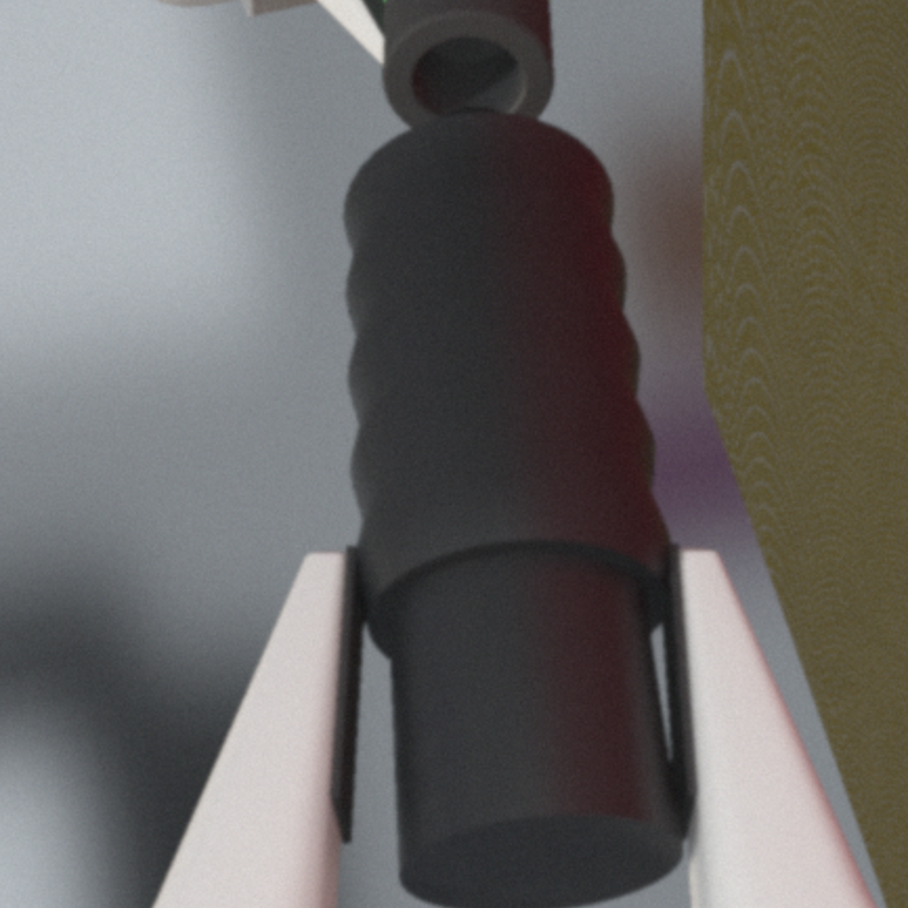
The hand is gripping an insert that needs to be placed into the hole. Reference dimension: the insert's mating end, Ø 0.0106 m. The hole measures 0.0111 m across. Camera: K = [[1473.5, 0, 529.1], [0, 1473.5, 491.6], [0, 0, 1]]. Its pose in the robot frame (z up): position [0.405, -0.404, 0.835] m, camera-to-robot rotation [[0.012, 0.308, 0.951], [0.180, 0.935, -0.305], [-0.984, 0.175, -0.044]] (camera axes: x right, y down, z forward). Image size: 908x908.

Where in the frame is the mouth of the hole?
(468, 83)
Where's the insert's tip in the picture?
(473, 145)
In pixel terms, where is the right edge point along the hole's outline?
(523, 83)
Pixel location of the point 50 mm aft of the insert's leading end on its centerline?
(513, 574)
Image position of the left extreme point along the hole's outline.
(413, 83)
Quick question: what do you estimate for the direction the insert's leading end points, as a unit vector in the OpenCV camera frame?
[-0.09, -0.83, 0.55]
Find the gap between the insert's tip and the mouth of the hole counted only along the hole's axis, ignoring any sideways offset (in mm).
5 mm
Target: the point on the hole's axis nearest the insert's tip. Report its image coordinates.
(468, 118)
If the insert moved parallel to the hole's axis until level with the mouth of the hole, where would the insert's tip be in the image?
(472, 111)
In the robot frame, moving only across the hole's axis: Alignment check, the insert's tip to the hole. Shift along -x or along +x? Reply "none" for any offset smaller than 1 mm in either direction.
-x
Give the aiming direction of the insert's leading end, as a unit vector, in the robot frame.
[0.26, -0.96, -0.08]
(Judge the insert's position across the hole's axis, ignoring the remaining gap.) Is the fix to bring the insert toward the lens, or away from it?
Toward the lens, 4 mm.
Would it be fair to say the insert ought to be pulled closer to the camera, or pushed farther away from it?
pulled
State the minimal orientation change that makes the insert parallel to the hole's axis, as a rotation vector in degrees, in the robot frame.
[3, 1, 1]
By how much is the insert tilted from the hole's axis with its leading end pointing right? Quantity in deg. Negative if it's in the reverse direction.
-3
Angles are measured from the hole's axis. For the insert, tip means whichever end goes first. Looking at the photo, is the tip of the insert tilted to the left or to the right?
To the left.
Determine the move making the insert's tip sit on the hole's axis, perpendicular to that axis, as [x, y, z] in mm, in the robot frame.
[-3.4, -1.0, 0.1]
